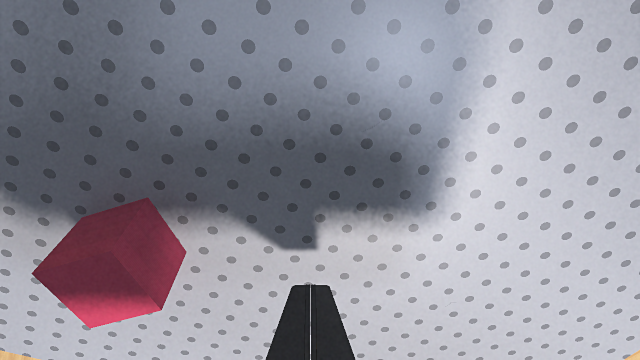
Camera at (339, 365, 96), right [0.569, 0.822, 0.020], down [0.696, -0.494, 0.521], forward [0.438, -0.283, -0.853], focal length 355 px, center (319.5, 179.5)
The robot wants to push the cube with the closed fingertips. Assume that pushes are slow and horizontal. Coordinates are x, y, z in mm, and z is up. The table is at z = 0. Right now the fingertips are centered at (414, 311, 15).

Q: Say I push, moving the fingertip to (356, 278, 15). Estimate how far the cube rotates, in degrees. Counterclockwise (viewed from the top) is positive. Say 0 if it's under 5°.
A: 38

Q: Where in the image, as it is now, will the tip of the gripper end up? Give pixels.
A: (97, 224)

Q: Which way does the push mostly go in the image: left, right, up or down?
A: left

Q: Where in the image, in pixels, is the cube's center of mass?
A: (119, 261)
